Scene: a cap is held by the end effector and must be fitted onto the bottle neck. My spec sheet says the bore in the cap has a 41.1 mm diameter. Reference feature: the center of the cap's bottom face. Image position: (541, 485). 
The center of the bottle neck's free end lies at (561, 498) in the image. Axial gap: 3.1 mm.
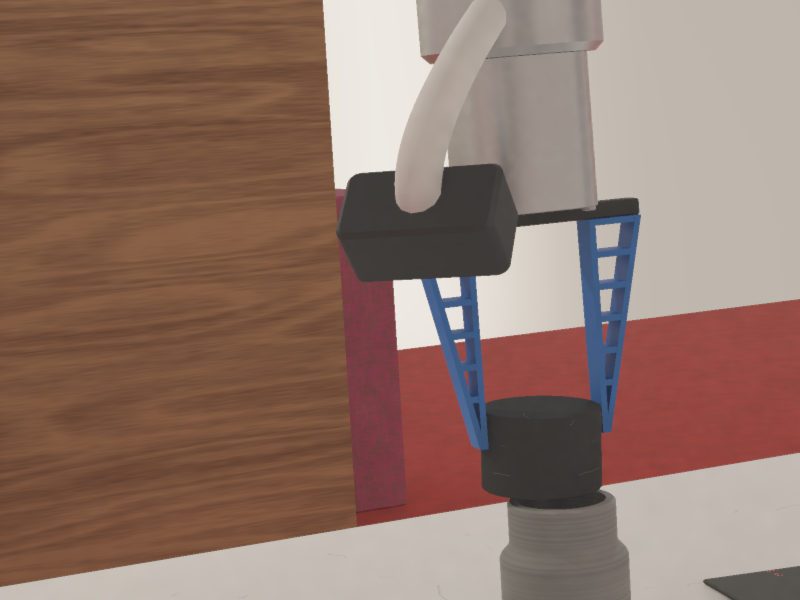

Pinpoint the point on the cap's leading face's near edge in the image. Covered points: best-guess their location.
(542, 500)
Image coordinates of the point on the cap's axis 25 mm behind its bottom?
(540, 418)
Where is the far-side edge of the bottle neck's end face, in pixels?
(560, 487)
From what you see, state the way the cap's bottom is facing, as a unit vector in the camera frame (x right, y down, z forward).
[0.03, 0.99, 0.13]
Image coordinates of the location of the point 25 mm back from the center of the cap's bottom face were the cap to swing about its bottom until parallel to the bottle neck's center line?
(538, 418)
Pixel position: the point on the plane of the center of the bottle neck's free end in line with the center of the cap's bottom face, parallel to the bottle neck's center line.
(542, 493)
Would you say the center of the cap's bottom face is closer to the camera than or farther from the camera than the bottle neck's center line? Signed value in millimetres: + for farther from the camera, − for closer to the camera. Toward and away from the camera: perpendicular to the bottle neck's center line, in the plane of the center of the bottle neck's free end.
9.2
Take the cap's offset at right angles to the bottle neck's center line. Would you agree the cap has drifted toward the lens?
No
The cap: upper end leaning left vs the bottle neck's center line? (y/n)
no
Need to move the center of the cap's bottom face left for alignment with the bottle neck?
no
